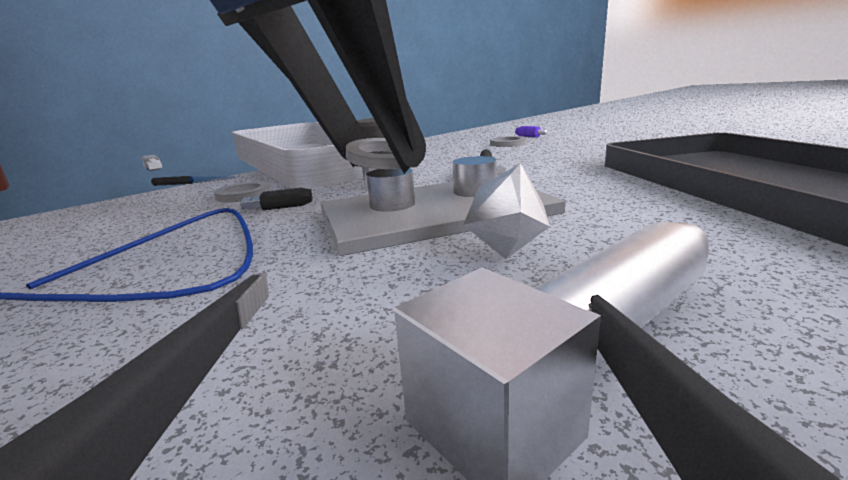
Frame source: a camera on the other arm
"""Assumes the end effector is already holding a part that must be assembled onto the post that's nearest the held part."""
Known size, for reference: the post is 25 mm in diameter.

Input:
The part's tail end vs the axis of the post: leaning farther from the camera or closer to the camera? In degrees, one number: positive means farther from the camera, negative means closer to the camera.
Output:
-7
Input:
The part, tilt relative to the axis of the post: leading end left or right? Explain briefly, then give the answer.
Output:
Leading end at (383, 157)
10 mm back along its center line: (384, 138)
If it were straight, that would be at (381, 138)
The difference has a component of 2.1 px right
At about 1.97 px/mm, that's 2.1 / 1.97 = 1.1 mm
Its tail end leans asin(1.1 / 10) = 6° that way, so its leading end points left
=> left
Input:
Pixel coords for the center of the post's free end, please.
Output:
(389, 172)
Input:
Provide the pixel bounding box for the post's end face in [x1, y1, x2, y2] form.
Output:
[366, 167, 412, 177]
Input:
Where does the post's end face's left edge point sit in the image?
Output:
(366, 174)
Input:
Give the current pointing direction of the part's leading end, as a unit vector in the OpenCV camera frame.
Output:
[-0.05, 0.89, 0.46]
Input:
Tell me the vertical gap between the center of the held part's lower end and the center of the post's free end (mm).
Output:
8.3 mm
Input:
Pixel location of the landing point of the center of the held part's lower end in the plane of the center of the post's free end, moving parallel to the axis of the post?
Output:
(385, 173)
